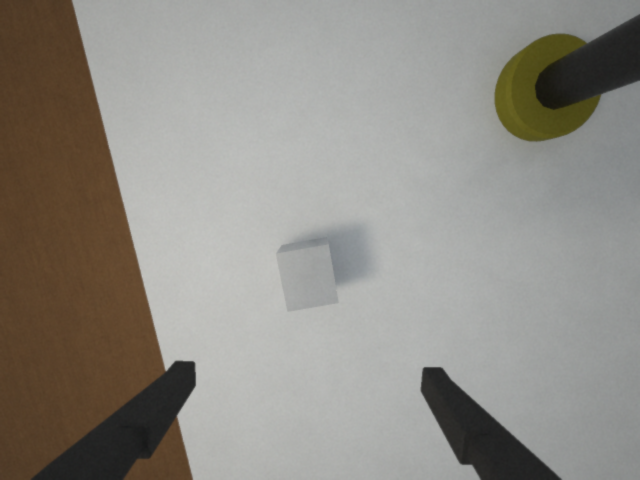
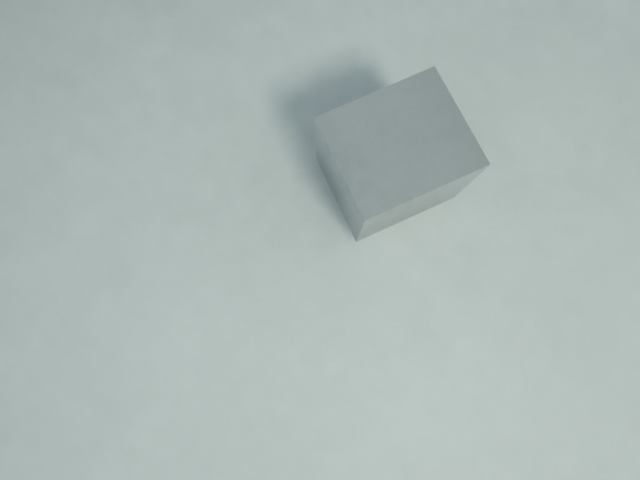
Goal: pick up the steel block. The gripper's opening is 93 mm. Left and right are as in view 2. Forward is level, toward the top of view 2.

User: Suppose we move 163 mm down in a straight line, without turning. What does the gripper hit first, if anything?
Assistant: Nothing
